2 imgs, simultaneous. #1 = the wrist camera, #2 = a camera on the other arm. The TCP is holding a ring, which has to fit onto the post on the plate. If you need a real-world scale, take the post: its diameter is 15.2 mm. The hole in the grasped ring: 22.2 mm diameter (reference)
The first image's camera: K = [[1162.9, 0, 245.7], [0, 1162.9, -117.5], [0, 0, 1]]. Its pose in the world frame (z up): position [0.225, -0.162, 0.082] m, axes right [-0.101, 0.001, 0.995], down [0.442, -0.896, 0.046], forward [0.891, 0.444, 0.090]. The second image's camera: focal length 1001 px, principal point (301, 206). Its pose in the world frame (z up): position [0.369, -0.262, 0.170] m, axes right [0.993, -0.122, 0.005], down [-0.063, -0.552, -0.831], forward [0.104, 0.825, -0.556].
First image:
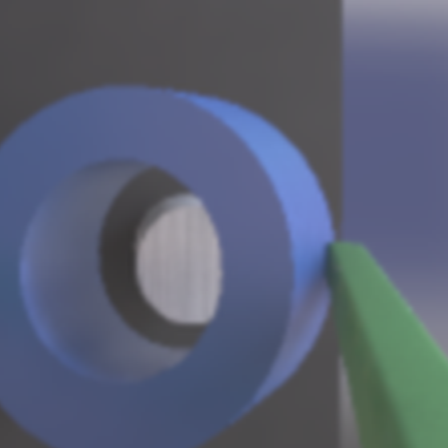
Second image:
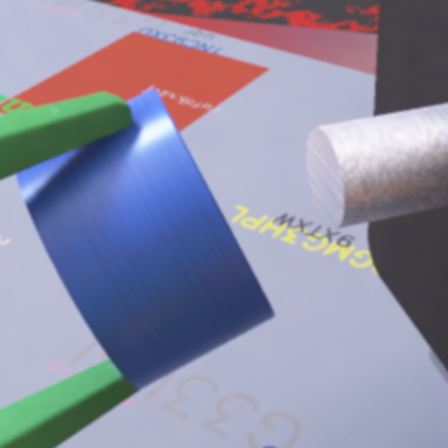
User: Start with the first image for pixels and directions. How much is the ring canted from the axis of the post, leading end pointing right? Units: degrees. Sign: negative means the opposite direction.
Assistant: 20.5
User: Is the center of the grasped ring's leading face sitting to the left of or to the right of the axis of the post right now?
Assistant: Left
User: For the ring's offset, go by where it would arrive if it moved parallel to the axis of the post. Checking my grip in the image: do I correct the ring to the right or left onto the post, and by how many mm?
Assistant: Right, 2.2 mm
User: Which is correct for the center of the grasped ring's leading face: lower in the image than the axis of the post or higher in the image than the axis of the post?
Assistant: Higher
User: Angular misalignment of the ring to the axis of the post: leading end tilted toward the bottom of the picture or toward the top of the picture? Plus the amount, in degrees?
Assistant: 0.8° down
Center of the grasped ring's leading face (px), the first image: (183, 252)
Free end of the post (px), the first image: (194, 263)
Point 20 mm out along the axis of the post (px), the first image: (203, 281)
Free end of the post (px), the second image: (324, 178)
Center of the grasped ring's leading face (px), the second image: (215, 202)
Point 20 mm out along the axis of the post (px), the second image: (192, 204)
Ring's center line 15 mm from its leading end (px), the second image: (123, 251)
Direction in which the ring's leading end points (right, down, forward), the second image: [0.88, -0.47, 0.08]
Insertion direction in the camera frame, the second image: [0.94, -0.19, 0.30]
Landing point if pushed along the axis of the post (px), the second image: (317, 182)
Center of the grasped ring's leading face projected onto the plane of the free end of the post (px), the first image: (177, 241)
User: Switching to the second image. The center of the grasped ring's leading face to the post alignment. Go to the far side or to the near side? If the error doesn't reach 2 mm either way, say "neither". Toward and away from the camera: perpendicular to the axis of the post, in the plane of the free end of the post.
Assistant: Near side
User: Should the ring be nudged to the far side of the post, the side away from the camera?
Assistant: No
